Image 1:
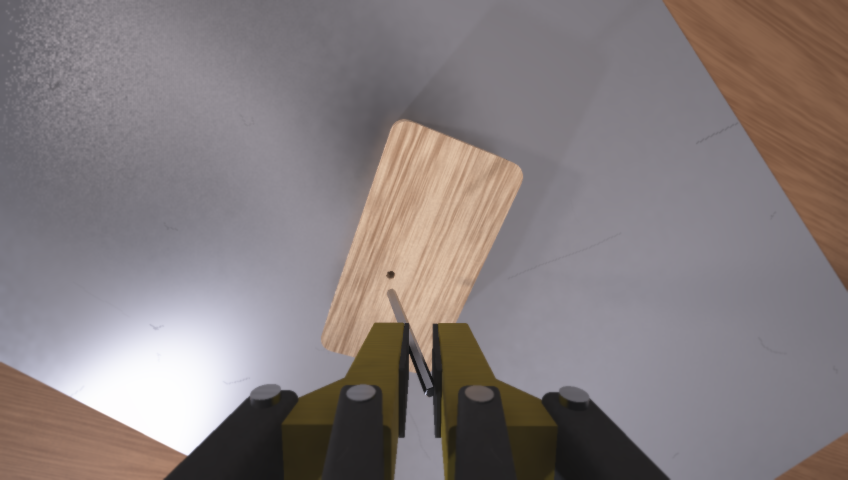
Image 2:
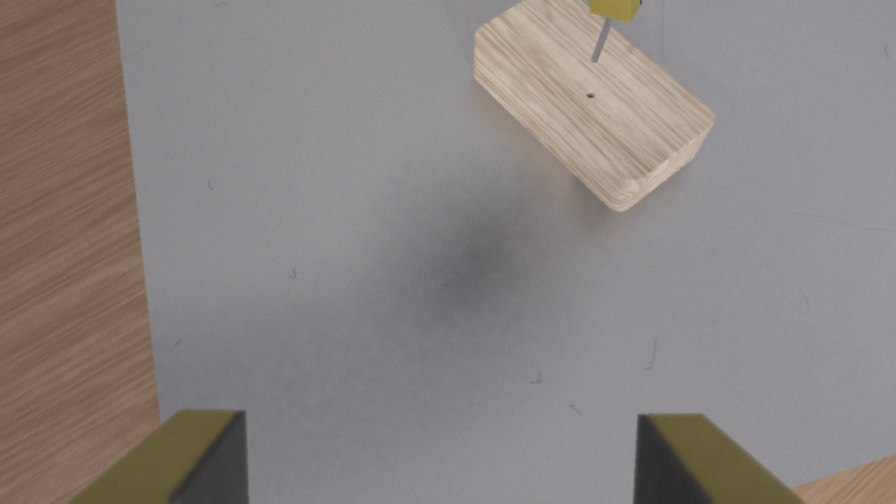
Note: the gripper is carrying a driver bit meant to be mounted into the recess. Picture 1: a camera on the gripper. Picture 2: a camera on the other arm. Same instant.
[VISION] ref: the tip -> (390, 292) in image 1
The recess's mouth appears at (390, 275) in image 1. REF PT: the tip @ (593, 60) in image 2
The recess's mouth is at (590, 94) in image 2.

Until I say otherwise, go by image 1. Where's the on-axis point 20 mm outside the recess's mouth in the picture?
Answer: (390, 300)
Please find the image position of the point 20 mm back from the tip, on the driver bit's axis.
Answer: (404, 326)
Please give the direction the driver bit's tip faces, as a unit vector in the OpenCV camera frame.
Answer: [-0.28, -0.37, 0.89]
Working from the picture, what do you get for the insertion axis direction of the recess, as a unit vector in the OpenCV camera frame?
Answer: [-0.08, -0.34, 0.94]
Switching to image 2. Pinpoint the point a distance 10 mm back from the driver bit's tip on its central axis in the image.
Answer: (602, 39)
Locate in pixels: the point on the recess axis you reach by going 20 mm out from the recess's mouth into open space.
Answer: (600, 60)
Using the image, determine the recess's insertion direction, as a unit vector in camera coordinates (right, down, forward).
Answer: [0.00, 0.44, 0.90]
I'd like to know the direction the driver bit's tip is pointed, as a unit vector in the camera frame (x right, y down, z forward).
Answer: [-0.14, 0.57, 0.81]
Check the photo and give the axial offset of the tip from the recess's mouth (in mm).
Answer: 18.5
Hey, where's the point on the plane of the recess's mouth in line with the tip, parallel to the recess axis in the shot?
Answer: (585, 91)
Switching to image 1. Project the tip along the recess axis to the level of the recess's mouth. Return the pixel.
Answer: (391, 269)
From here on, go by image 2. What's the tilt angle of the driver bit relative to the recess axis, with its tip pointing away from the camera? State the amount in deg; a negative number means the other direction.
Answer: -11
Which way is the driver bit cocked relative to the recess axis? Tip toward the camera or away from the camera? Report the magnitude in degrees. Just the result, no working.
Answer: 11° toward
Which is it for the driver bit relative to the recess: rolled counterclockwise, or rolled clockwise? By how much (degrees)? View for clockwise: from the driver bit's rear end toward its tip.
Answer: Hard to tell from this view: probably between 21° clockwise and 10° counterclockwise. I'd look again from closer, or from another side.
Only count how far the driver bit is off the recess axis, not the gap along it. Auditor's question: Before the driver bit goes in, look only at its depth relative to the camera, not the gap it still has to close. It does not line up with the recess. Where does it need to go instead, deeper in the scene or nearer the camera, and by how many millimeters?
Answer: Nearer the camera, 0.7 mm
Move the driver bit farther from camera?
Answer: No
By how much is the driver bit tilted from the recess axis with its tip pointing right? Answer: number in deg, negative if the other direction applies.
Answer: -5
